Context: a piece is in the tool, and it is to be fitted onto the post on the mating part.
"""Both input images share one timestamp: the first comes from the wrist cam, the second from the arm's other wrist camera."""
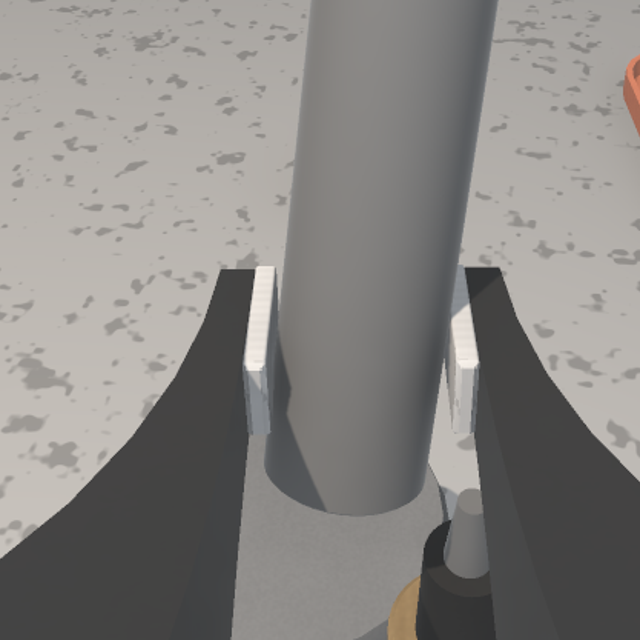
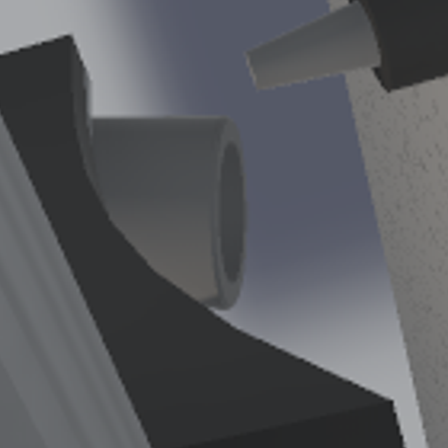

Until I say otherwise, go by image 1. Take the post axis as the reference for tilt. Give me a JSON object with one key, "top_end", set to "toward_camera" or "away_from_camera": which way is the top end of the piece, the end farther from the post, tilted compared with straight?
{"top_end": "away_from_camera"}
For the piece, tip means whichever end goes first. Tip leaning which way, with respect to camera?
Toward the camera.
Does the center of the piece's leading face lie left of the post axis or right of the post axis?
Left
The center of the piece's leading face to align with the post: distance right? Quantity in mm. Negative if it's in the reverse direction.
12.2
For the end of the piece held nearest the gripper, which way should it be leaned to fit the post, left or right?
left
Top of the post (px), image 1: [473, 501]
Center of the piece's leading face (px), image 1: [344, 469]
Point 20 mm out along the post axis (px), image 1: [487, 350]
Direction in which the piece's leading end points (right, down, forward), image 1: [-0.11, 0.96, 0.27]
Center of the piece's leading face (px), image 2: [232, 211]
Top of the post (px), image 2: [251, 71]
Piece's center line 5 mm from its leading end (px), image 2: [170, 210]
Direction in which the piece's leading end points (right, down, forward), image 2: [0.95, -0.03, -0.32]
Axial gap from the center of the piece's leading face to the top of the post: 4.6 mm
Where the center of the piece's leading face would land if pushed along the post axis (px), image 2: [288, 193]
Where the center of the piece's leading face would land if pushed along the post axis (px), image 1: [345, 500]
